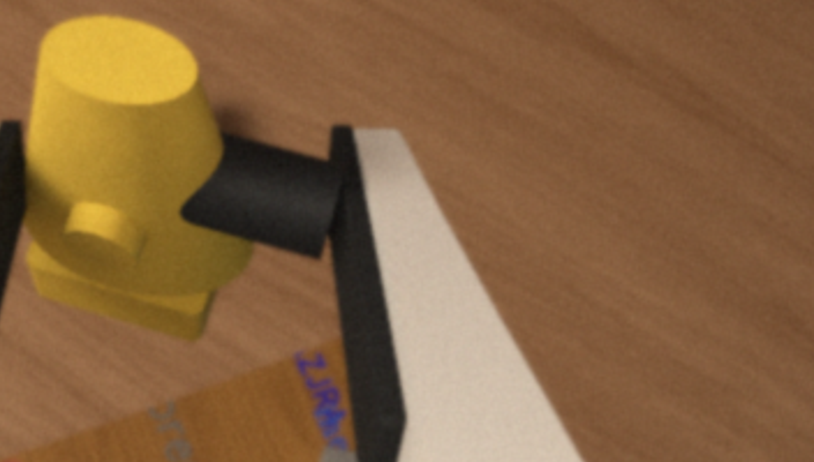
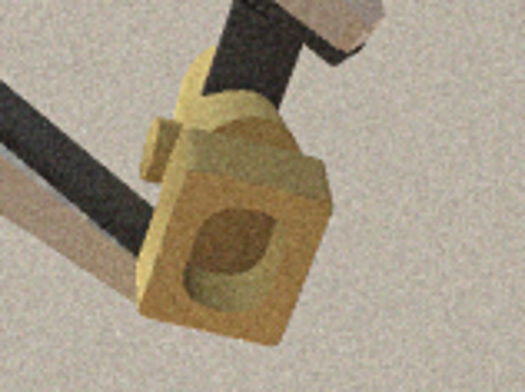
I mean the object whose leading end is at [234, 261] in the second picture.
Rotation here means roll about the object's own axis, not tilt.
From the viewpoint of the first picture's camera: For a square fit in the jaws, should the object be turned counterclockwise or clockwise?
Counterclockwise

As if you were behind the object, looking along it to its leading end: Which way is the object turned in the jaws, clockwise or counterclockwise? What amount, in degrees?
Clockwise, 16.1°

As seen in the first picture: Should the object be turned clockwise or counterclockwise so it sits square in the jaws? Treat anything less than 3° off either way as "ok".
Counterclockwise
